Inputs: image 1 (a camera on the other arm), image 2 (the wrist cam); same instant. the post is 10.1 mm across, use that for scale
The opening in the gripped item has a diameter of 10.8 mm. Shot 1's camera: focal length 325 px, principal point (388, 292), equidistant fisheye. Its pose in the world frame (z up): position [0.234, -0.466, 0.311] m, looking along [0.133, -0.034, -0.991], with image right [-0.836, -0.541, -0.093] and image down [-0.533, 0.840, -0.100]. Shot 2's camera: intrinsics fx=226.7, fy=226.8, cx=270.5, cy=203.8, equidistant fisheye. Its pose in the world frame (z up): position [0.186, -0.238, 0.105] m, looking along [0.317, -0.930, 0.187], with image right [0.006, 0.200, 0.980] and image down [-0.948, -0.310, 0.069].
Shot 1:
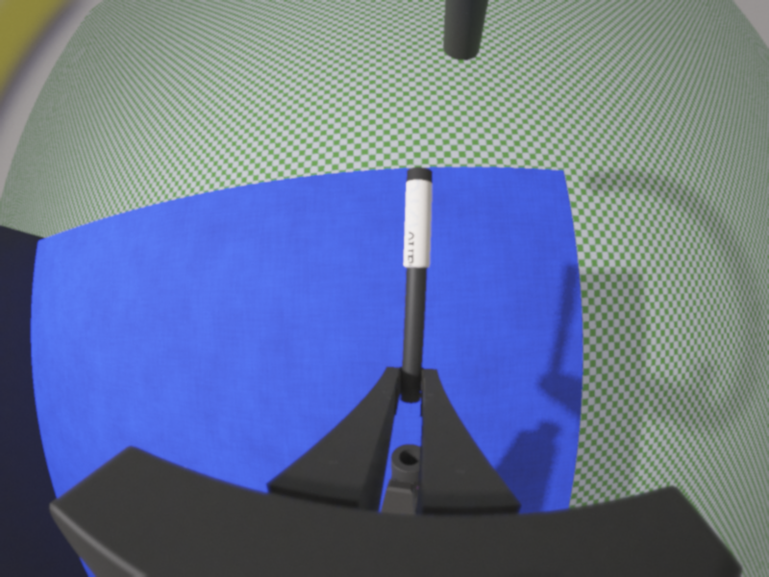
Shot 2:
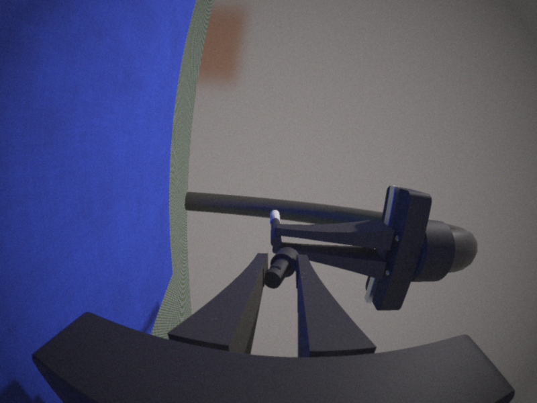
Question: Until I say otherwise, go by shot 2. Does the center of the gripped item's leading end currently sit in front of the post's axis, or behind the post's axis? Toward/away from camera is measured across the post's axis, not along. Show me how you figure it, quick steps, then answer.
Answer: Shot 2: leading end at (288, 258), post at (276, 242)
Shot 1: leading end at (409, 457), post at (410, 399)
Let g be the gap along the axis, d the offset away from shot 2's camera, and s the offset to the right in shot 2
s ≈ 8.4 mm
In shot 2 it looks 13.1 mm out along the axis: 0.35 g + 0.94 d - 0.06 s = 13.1
In shot 1 it looks 30.2 mm out along the axis: 0.92 g + 0.09 d + 0.38 s = 30.2
Solving: g = 29.0 mm, d = 3.7 mm
Final answer: Behind
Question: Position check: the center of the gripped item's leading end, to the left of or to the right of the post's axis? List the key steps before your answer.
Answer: Leading end at (288, 258), post at (276, 242)
Gap along the axis ≈ 29.0 mm
Pushed straight on, it lands at (286, 245)
Its miss has a component of 9.5 px to the right
Scale that way ≈ 1.13 px/mm
Offset = 9.5 / 1.13 = 8.4 mm
Final answer: Right
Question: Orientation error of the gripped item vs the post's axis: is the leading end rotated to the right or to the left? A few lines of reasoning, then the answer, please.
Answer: Leading end at (288, 258)
30 mm back along its center line: (275, 275)
If it were straight, that would be at (291, 277)
The difference has a component of 15.6 px to the left
At about 1.54 px/mm, that's 15.6 / 1.54 = 10.1 mm
Its back end leans asin(10.1 / 30) = 20° that way, so its leading end points to the right
Final answer: Right
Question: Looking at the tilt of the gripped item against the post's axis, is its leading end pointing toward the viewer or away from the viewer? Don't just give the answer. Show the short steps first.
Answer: Leading end at (288, 258)
30 mm back along its center line: (275, 275)
If it were straight, that would be at (291, 277)
The difference has a component of 2.3 px toward the viewer
At about 1.32 px/mm, that's 2.3 / 1.32 = 1.7 mm
Its back end leans asin(1.7 / 30) = 3° that way, so its leading end points away from the viewer
Final answer: Away
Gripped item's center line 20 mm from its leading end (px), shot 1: (408, 477)
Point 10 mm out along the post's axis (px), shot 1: (409, 417)
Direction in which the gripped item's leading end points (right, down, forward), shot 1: [-0.02, -0.91, -0.41]
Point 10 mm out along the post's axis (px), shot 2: (276, 246)
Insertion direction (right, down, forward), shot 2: [0.00, -0.19, 0.98]
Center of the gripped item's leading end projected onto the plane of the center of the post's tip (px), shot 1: (413, 407)
